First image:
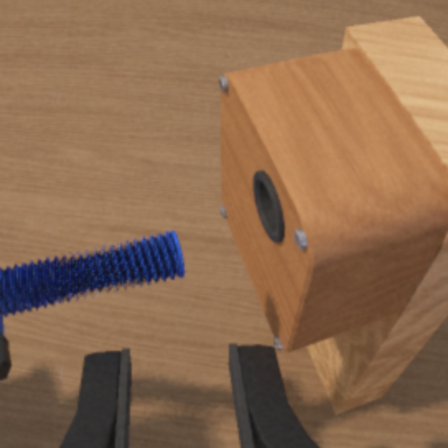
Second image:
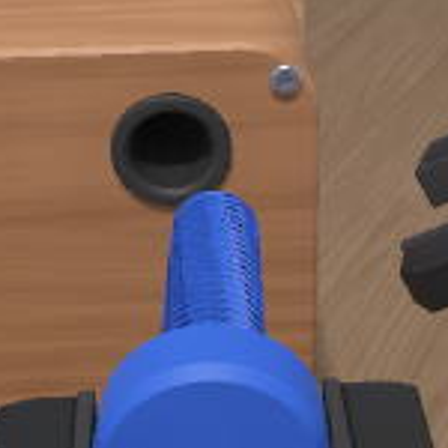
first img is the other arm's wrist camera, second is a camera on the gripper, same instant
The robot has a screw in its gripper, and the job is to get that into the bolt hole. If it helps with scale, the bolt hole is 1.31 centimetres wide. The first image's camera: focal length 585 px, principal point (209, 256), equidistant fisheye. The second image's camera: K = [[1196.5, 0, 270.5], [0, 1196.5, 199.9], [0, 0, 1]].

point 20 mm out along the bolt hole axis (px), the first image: (188, 229)
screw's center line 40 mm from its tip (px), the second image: (212, 391)
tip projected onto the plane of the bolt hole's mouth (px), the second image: (210, 151)
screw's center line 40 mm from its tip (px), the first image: (13, 290)
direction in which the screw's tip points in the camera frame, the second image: [-0.04, -0.41, 0.91]
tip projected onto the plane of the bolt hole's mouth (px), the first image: (274, 226)

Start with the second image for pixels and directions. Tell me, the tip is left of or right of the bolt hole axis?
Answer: right

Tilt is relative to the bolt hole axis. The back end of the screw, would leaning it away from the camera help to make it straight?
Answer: Yes

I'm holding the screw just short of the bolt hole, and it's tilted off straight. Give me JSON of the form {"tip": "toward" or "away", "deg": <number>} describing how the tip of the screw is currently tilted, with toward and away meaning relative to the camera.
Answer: {"tip": "away", "deg": 4}

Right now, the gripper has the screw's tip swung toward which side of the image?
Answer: Right

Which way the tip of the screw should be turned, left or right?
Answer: It should be turned to the left.
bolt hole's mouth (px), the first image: (265, 207)
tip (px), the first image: (178, 253)
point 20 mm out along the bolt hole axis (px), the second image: (171, 216)
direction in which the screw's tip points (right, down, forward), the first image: [0.96, -0.21, 0.19]
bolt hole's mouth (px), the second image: (171, 153)
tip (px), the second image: (215, 228)
